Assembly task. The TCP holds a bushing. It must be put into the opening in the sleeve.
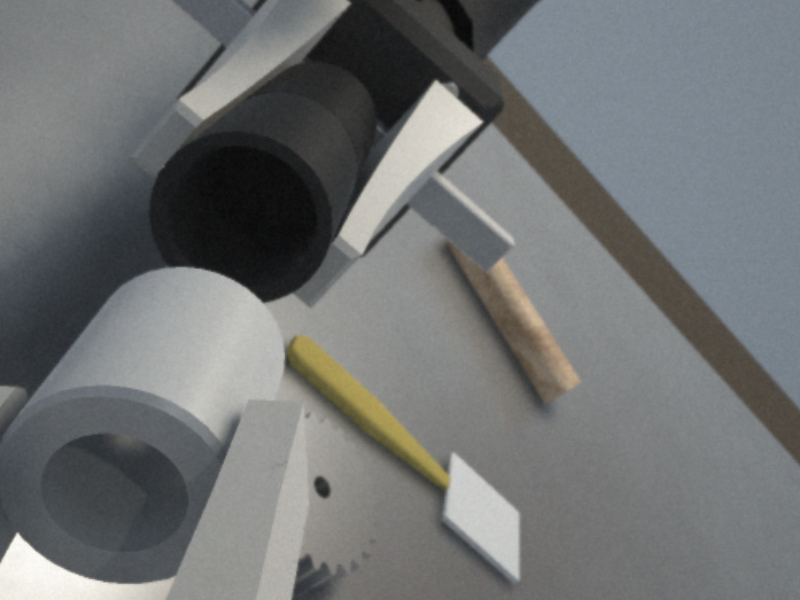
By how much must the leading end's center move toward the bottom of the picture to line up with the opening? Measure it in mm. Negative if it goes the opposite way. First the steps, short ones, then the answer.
Leading end at (189, 352), opening at (240, 220)
Gap along the axis ≈ 27.9 mm
Pushed straight in, it lands at (258, 246)
Its miss has a component of 26.2 px toward the bottom of the picture
Scale that way ≈ 6.89 px/mm
Offset = 26.2 / 6.89 = 3.8 mm
=> -3.8

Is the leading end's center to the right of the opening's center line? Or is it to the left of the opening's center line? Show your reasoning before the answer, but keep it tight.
Leading end at (189, 352), opening at (240, 220)
Gap along the axis ≈ 27.9 mm
Pushed straight in, it lands at (258, 246)
Its miss has a component of 15.8 px to the right
Scale that way ≈ 7.29 px/mm
Offset = 15.8 / 7.29 = 2.2 mm
=> right

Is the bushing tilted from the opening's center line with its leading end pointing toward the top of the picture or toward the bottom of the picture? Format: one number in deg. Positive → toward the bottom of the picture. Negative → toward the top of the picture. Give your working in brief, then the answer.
Leading end at (189, 352)
10 mm back along its center line: (156, 415)
If it were straight, that would be at (152, 409)
The difference has a component of 6.5 px toward the bottom of the picture
At about 9.81 px/mm, that's 6.5 / 9.81 = 0.7 mm
Its tail end leans asin(0.7 / 10) = 4° that way, so its leading end points toward the top of the picture
=> -4

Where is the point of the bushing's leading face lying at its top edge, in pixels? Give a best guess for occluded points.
(180, 267)

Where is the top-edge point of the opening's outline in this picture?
(235, 147)

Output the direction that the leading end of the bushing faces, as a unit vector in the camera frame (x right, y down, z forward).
[0.00, -0.30, 0.95]

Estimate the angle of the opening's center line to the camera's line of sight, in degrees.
26

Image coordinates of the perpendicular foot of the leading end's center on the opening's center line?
(165, 318)
